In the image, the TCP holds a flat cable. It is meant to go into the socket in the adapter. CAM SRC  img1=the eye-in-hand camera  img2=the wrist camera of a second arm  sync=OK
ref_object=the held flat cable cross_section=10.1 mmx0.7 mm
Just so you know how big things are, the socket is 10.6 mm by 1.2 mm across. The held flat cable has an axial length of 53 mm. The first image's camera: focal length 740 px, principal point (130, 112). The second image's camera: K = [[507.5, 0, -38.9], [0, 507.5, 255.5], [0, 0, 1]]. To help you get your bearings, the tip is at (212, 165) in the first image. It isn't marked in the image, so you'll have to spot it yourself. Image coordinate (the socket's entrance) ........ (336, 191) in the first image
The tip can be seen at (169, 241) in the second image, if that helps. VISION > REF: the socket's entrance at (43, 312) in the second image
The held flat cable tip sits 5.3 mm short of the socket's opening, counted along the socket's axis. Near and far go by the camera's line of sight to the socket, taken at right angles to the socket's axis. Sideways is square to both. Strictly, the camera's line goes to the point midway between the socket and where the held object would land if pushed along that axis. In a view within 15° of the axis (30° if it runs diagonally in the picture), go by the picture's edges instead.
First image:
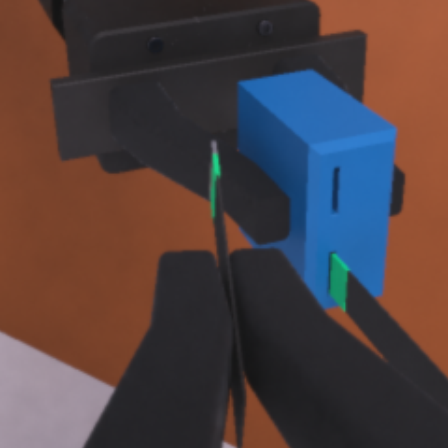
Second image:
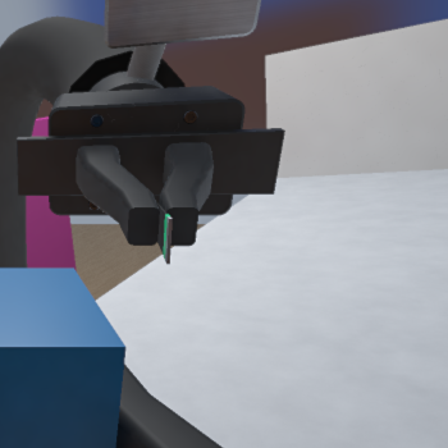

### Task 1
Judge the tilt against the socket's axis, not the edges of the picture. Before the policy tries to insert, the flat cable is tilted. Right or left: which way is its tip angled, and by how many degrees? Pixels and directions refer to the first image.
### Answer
Right, 17 degrees
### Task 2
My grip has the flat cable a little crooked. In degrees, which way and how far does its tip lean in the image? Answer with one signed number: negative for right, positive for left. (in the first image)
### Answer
-17°
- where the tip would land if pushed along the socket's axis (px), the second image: (179, 248)
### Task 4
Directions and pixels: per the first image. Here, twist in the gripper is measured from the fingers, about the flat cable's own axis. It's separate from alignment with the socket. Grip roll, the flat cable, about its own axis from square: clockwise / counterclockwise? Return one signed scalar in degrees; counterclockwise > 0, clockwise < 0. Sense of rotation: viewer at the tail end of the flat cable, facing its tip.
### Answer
0
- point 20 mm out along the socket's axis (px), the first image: (394, 246)
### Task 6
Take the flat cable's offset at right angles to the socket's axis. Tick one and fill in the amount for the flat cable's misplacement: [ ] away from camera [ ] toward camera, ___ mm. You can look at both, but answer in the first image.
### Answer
Toward camera, 28.2 mm
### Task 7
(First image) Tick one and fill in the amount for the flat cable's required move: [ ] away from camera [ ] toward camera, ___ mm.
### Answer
Away from camera, 28.2 mm
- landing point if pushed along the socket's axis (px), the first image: (202, 152)
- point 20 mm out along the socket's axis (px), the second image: (31, 280)
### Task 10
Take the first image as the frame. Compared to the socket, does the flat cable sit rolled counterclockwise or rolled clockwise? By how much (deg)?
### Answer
clockwise, 2 deg
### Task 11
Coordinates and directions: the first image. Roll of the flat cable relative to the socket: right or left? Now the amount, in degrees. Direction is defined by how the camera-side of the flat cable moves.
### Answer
right, 2 deg
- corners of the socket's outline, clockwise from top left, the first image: (334, 168), (340, 167), (337, 214), (332, 215)
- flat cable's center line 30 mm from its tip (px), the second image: (159, 225)
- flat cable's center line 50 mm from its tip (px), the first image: (239, 406)
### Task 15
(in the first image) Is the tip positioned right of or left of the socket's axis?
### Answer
left
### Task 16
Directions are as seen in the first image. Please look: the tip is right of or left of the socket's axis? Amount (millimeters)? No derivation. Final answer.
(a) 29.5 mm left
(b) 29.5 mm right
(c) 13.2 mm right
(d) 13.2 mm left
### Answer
d
